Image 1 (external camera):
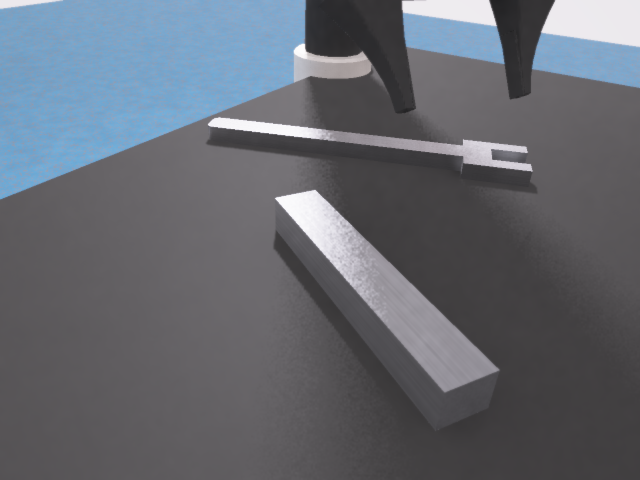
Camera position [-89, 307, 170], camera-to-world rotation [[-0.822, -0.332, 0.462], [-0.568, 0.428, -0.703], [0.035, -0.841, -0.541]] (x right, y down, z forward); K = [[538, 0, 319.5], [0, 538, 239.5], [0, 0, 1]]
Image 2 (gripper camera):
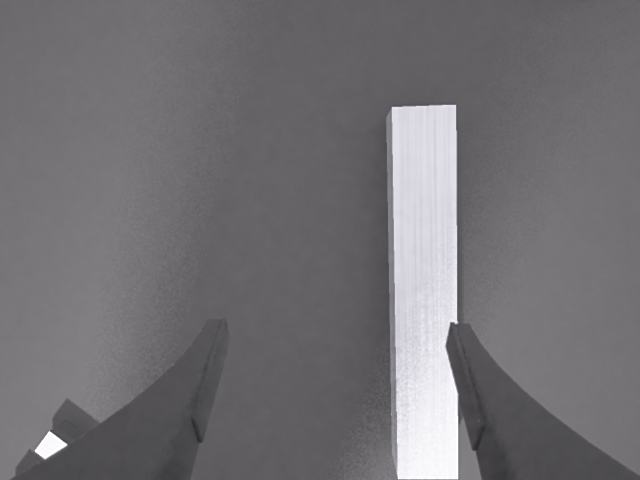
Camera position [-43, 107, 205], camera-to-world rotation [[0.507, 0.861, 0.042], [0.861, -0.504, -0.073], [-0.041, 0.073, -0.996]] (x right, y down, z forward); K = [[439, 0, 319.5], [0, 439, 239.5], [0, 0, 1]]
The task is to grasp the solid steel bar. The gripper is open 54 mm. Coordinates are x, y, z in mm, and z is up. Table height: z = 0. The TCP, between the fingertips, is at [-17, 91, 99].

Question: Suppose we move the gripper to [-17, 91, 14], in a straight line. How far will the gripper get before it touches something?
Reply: About 76 mm

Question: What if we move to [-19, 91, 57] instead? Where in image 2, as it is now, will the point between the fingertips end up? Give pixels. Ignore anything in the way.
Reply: [334, 292]

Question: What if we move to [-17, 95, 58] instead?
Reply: [347, 292]
